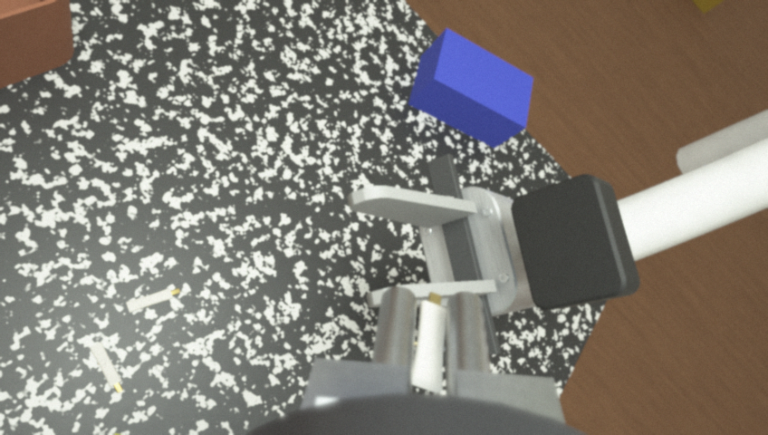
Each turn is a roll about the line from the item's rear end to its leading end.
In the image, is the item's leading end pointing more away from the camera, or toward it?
away
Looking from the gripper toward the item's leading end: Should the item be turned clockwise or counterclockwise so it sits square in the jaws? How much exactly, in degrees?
17 deg counterclockwise
